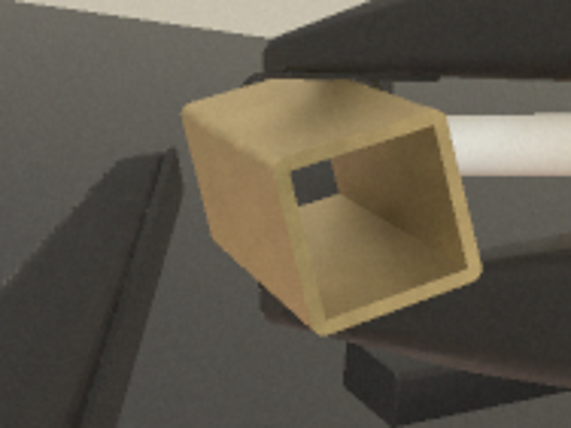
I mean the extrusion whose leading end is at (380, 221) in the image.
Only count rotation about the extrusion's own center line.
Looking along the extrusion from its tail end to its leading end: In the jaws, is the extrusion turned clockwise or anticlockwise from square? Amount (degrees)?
Clockwise, 16°
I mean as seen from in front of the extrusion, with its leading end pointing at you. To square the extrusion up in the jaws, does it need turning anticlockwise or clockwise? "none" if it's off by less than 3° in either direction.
Clockwise
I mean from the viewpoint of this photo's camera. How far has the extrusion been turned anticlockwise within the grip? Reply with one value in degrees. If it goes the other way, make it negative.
16
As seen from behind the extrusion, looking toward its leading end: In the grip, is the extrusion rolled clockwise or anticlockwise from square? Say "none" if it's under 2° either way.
Clockwise
